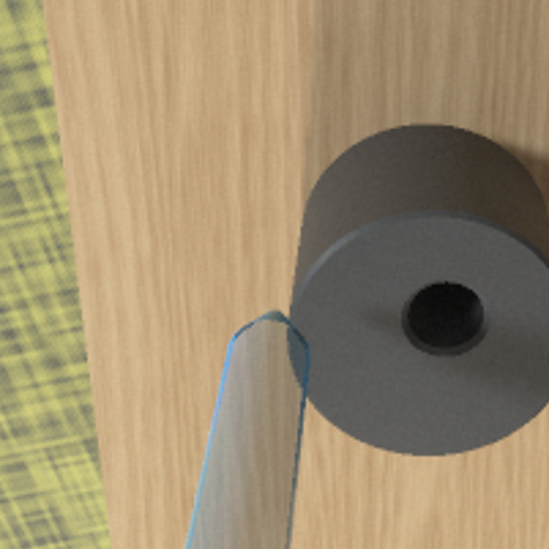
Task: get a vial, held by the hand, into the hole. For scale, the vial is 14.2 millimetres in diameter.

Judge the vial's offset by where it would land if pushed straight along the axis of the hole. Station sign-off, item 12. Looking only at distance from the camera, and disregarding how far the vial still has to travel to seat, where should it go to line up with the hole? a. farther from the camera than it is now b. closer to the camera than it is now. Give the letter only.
a
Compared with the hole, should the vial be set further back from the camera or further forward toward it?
Further back
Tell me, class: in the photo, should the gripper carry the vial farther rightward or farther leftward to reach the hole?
It should carry it farther rightward.
